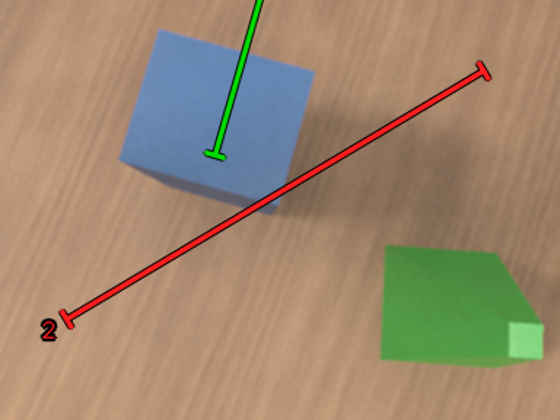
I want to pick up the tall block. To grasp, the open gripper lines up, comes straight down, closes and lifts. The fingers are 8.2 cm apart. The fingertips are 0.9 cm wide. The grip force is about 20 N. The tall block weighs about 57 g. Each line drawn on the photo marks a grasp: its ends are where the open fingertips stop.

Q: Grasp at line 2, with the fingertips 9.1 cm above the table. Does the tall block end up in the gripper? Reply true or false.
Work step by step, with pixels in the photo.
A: Open fingertips: (66, 319) and (483, 70)
Way in: clear.
Between the pads: nothing. They close 0.8 cm short of it.
Answer: false
